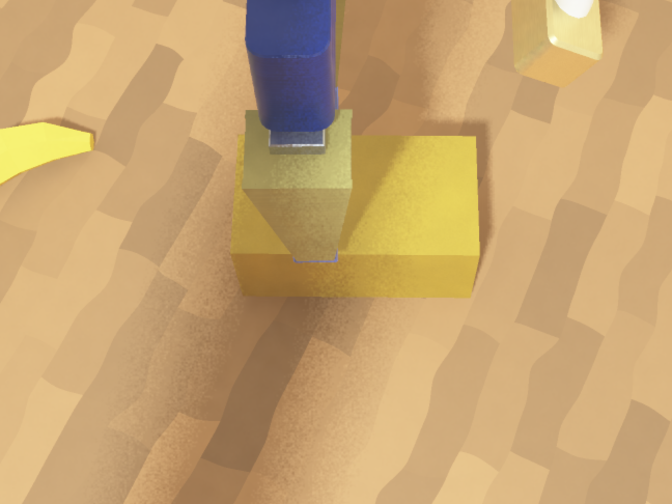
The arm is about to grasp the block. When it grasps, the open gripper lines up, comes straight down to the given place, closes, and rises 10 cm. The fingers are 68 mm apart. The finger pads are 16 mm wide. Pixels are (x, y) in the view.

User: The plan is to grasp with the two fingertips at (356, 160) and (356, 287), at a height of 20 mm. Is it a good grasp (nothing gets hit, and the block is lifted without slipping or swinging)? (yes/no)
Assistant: yes
